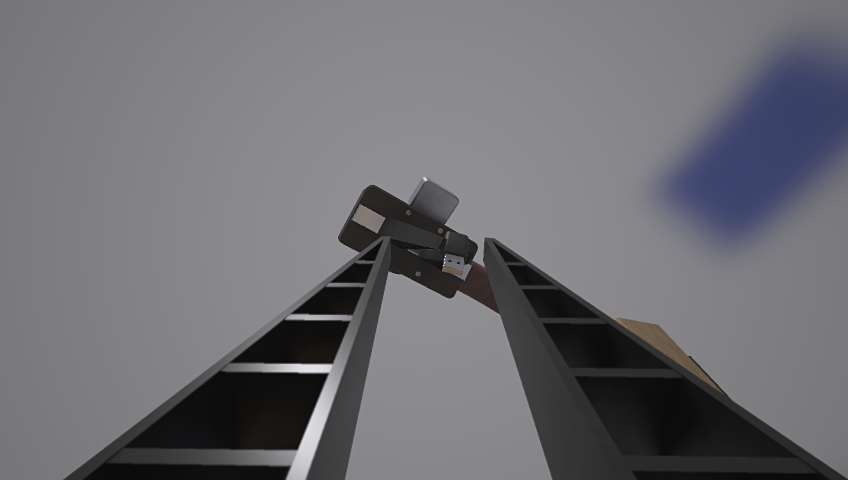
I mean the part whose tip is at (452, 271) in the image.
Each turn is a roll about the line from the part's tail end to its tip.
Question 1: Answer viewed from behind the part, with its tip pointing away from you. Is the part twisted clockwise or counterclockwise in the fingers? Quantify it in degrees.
21° clockwise
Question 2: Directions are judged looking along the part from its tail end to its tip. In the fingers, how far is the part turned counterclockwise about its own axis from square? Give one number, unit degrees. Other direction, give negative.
-21
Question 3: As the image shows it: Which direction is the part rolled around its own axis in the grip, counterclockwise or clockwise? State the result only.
counterclockwise
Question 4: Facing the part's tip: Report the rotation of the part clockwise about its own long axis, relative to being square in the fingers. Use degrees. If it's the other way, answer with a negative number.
-21
